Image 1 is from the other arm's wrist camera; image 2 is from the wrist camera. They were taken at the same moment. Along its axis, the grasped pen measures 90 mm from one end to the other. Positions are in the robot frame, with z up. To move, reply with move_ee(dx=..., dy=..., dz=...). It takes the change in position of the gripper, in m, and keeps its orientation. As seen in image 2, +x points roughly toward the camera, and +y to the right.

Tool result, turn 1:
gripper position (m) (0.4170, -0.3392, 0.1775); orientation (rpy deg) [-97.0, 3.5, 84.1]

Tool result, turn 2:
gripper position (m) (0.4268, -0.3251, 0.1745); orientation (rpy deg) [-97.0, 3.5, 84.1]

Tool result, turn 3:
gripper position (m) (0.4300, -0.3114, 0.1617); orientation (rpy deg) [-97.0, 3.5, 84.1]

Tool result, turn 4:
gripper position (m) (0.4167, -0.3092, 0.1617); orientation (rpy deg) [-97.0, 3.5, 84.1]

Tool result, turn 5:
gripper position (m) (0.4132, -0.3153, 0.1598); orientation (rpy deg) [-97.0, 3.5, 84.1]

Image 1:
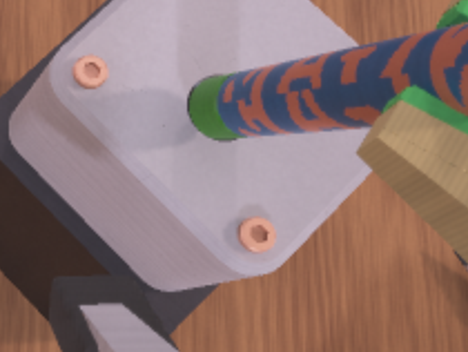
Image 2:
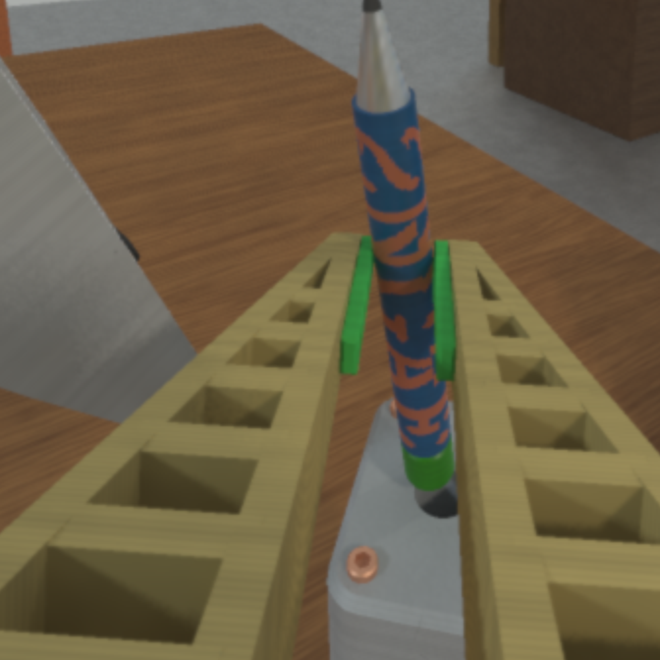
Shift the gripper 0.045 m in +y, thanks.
move_ee(dx=0.0000, dy=0.0450, dz=0.0000)
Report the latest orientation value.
[-97.0, 3.5, 84.1]
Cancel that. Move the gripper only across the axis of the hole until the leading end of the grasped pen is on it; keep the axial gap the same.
move_ee(dx=0.0013, dy=0.0020, dz=0.0000)
